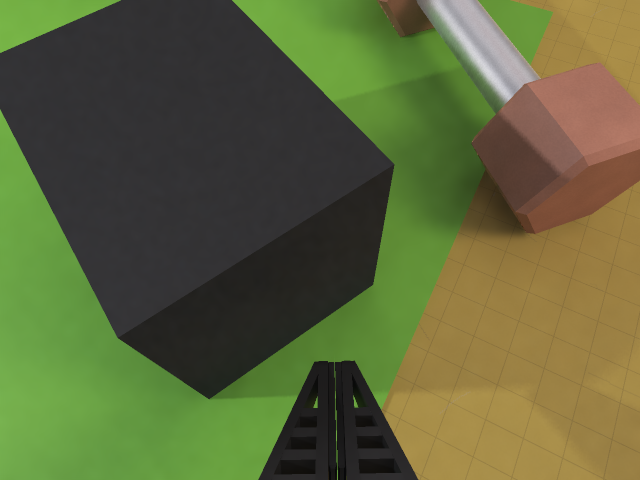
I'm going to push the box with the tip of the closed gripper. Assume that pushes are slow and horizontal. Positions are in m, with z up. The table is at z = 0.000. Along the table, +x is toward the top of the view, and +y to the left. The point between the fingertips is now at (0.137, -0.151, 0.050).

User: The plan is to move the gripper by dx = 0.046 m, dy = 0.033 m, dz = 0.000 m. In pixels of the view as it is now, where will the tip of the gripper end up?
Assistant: (238, 238)

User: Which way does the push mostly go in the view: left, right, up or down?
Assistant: up

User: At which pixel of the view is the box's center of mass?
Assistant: (204, 190)

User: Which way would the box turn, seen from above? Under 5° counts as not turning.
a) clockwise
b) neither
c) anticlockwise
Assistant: b
